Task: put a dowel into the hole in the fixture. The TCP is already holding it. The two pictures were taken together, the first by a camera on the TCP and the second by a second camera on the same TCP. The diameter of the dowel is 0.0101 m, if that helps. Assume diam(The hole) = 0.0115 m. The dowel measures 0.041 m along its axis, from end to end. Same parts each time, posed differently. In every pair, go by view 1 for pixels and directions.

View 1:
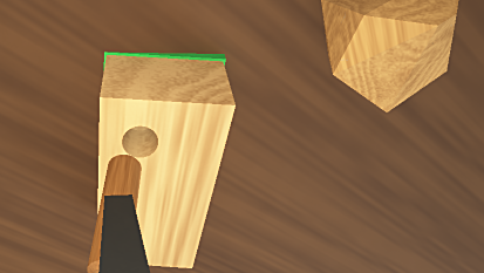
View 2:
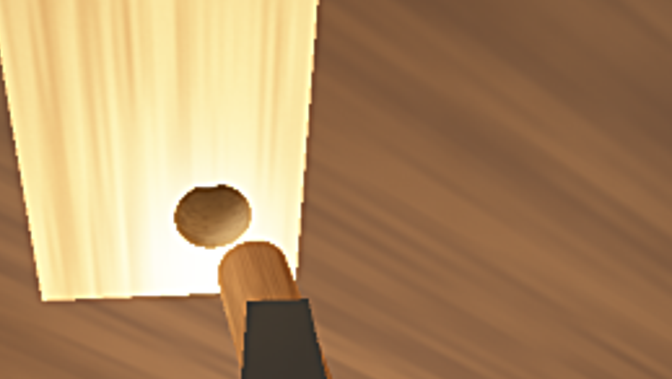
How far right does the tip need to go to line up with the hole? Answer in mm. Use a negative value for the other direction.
4.3
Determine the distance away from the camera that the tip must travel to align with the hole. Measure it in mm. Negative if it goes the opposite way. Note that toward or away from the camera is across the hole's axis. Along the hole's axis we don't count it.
0.0
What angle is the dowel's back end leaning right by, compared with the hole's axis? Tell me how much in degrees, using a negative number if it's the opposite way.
-4.0
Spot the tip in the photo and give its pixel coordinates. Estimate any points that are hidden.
(125, 164)
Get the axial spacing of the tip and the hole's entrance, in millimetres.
12.3

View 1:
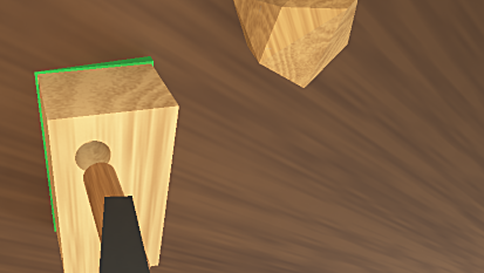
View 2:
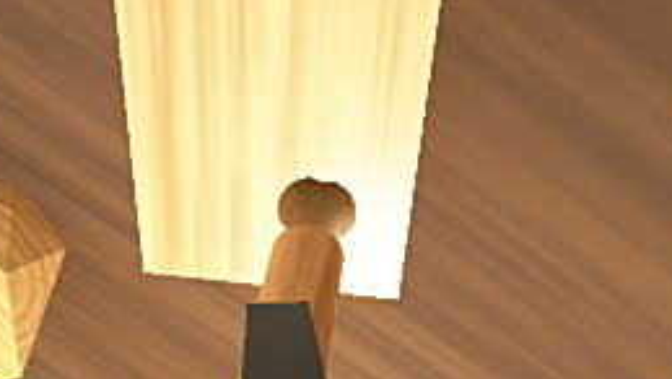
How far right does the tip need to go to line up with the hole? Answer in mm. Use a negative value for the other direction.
0.0
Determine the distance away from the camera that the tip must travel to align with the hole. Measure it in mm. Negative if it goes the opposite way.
0.0
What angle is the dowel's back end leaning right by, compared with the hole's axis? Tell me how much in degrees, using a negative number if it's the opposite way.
0.0
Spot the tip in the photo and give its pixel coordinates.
(98, 173)
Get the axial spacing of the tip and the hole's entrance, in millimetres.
9.1

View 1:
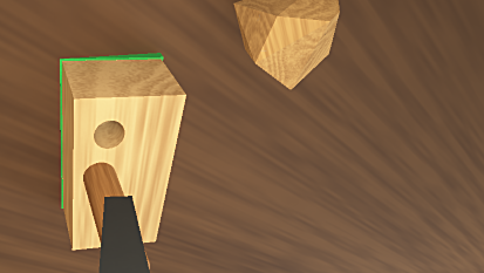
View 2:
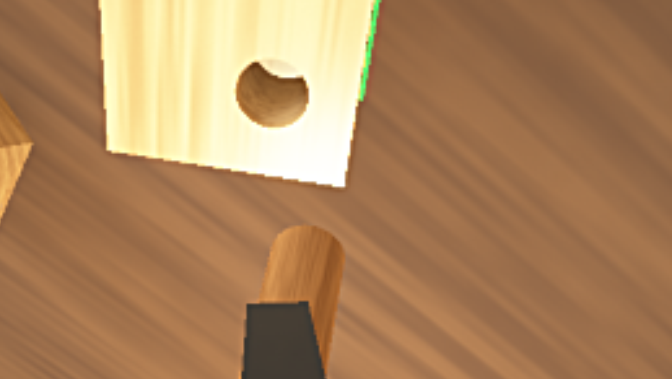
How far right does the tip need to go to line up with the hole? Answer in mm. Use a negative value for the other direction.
7.6
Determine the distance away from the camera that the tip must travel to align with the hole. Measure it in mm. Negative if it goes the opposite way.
8.5
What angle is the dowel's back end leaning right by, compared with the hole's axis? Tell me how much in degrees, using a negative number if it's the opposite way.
0.0
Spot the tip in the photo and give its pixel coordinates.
(98, 173)
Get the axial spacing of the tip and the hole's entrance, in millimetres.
30.0

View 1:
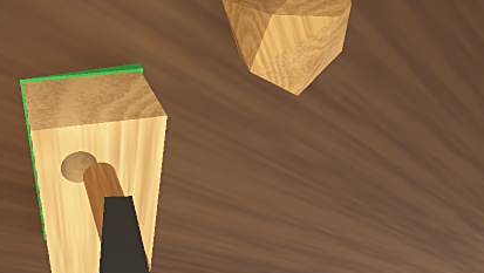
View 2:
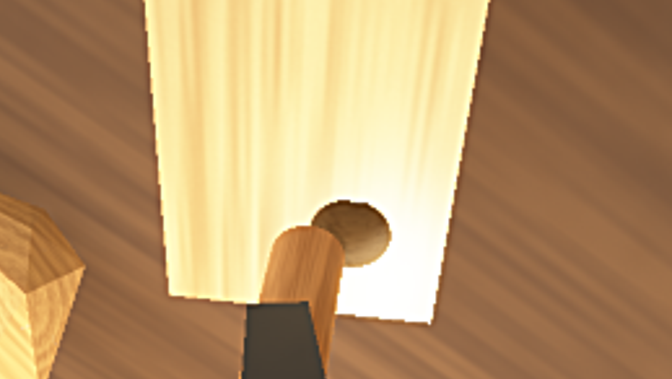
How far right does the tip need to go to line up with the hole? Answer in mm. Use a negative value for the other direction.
-5.1
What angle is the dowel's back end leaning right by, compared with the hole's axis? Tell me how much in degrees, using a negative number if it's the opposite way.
0.0
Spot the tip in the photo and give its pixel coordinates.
(98, 173)
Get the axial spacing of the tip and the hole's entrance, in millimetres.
4.4

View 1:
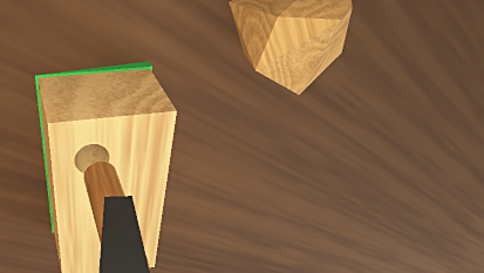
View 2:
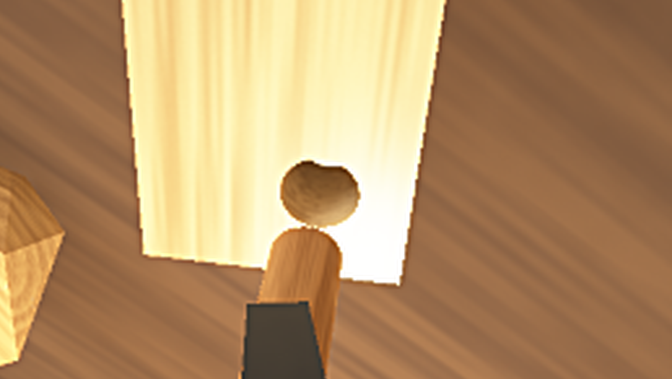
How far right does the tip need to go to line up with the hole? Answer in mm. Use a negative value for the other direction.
-0.9
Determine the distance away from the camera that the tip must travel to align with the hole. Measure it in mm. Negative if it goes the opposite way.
2.1
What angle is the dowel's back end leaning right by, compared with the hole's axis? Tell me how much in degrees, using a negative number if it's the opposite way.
-0.6
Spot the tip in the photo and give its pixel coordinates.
(99, 172)
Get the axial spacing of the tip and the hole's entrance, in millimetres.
10.5
